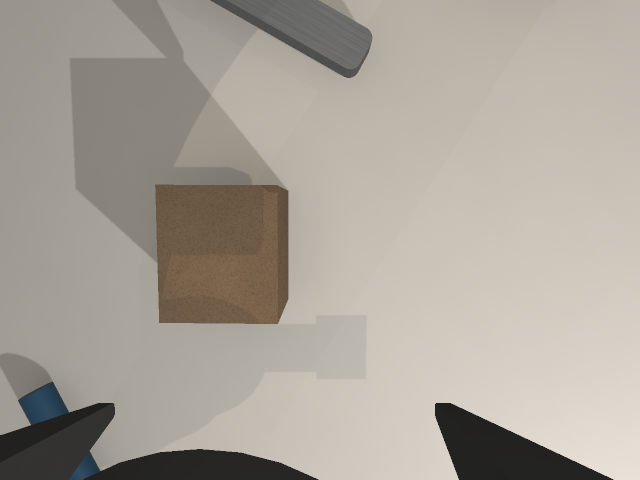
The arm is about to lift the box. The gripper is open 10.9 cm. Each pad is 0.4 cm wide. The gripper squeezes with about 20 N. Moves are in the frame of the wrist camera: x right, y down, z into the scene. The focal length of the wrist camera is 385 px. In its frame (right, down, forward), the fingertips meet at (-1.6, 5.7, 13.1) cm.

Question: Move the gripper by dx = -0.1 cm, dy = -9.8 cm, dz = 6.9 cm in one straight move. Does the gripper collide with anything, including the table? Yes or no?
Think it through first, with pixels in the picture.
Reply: Path of the gripper's tip: (273, 409) to (287, 162)
Height above the table: 10.3 cm to 2.6 cm
After 8.2 cm, a finger hits the box at (167, 223).
Answer: Yes
